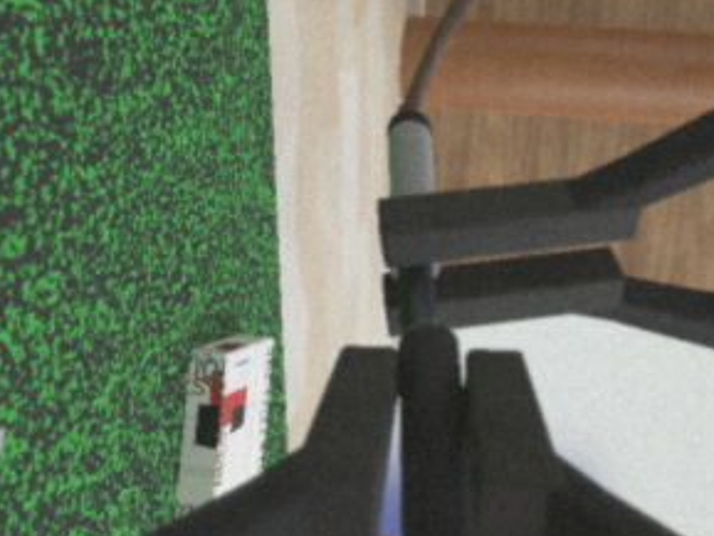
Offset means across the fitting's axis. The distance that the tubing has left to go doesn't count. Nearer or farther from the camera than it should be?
nearer
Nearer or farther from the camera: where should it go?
farther
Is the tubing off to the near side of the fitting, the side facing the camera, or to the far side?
near
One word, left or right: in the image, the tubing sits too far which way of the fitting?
right
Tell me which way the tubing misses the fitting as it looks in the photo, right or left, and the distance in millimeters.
Right, 2 millimeters
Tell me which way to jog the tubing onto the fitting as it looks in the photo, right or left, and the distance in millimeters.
Left, 2 millimeters
